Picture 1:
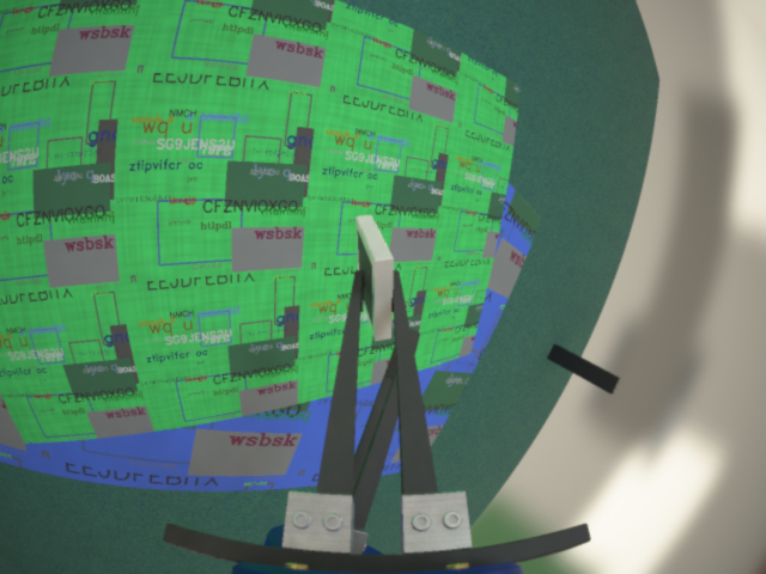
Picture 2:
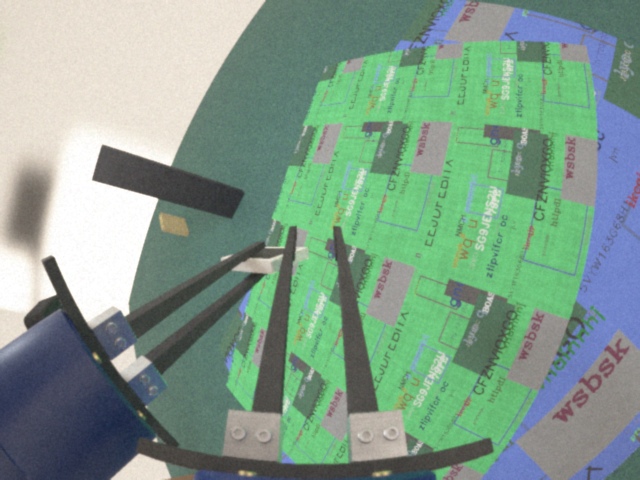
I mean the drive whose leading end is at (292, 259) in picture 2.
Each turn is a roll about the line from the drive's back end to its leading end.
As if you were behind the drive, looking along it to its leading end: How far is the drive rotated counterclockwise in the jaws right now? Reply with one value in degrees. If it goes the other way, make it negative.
13.5
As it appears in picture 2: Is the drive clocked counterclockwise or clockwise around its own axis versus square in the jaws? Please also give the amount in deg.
13.5° clockwise
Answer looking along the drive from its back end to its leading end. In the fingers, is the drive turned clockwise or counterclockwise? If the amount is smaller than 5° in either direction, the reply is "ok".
Counterclockwise
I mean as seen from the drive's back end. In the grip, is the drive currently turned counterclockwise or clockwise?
Counterclockwise
